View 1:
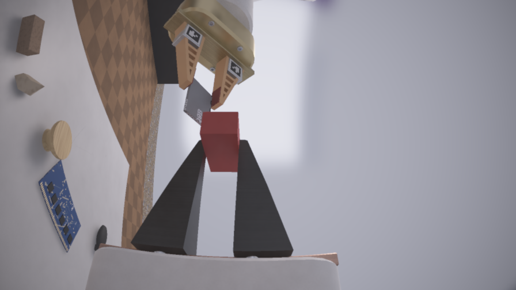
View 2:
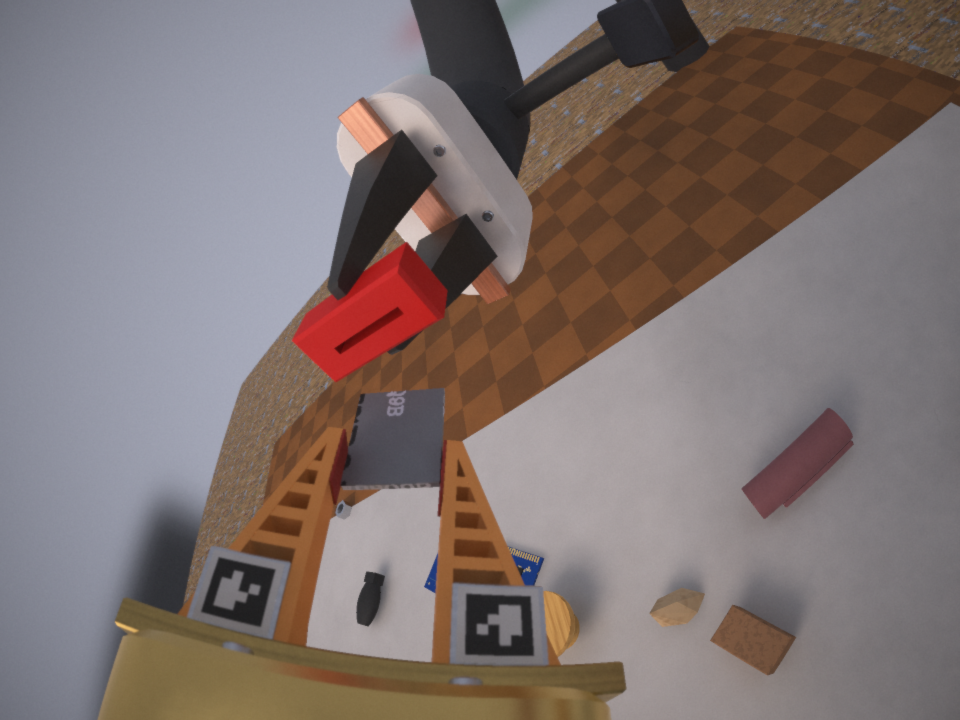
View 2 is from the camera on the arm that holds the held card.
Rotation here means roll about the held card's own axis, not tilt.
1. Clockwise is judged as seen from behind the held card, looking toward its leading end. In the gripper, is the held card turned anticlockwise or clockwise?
anticlockwise
